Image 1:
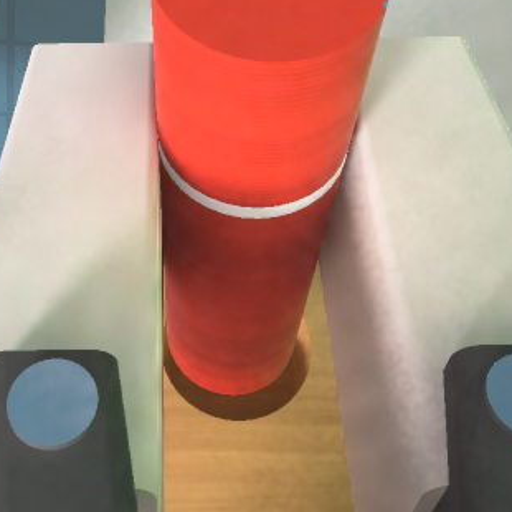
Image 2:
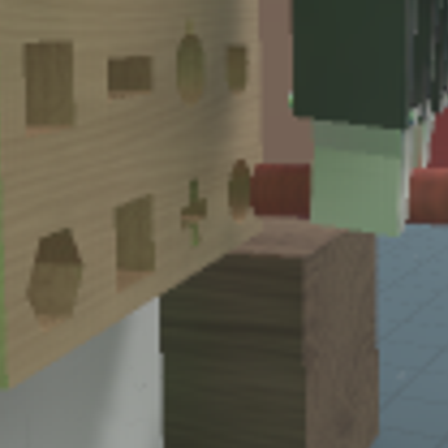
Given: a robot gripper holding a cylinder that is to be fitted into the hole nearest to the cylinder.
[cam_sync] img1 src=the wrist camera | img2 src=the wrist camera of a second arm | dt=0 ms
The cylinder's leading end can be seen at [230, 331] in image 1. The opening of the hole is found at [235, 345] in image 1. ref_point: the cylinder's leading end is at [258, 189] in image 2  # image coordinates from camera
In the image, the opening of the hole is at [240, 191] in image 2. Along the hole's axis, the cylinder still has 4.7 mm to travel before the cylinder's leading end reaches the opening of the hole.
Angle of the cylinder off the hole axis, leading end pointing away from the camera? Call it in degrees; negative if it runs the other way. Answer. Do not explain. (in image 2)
0.0
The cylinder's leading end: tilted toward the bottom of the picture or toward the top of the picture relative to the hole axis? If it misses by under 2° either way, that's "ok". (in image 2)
ok
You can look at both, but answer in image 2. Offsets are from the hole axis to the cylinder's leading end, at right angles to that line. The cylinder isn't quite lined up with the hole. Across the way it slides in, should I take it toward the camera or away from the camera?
toward
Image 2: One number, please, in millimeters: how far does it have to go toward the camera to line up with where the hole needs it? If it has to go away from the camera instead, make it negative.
+1 mm
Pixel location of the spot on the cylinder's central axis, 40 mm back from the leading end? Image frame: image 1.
[255, 106]
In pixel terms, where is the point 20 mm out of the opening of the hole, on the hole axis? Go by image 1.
[245, 264]
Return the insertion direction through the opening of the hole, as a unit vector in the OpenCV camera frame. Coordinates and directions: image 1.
[0.02, 0.57, 0.82]
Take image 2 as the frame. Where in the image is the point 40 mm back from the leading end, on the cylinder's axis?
[413, 195]
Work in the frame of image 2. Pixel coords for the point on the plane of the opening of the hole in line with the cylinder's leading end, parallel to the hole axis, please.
[241, 189]
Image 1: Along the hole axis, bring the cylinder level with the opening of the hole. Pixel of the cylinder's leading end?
[229, 348]
